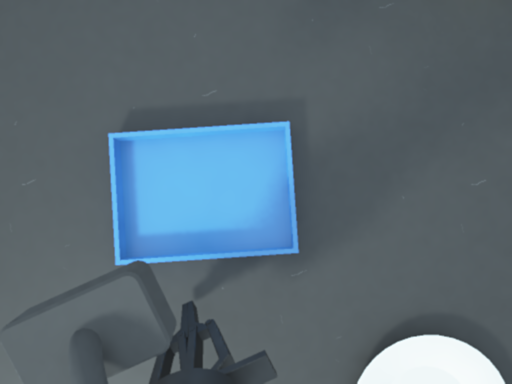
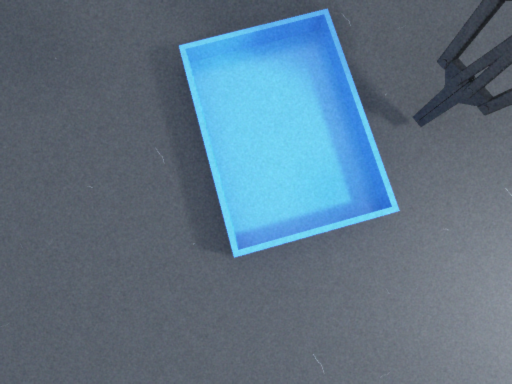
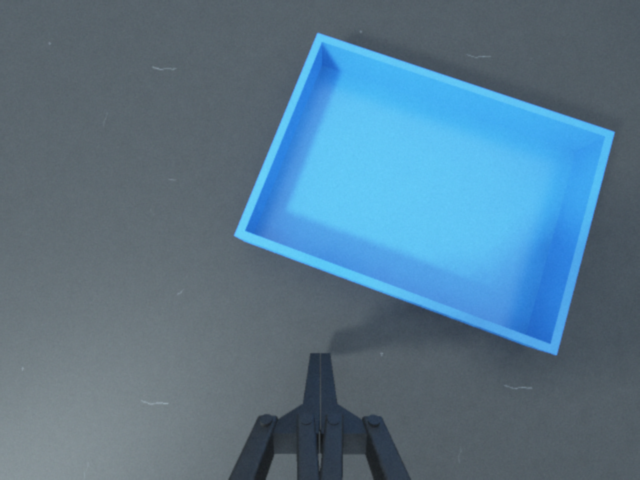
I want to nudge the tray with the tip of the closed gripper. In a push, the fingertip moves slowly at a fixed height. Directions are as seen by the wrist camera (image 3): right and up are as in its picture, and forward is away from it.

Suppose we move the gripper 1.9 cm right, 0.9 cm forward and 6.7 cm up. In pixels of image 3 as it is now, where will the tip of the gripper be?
(356, 230)

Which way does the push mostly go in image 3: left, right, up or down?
up

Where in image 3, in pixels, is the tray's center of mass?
(418, 191)

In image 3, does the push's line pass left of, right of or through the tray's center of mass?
Left of it

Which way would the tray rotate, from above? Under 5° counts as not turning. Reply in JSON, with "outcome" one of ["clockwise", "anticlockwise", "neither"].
{"outcome": "clockwise"}
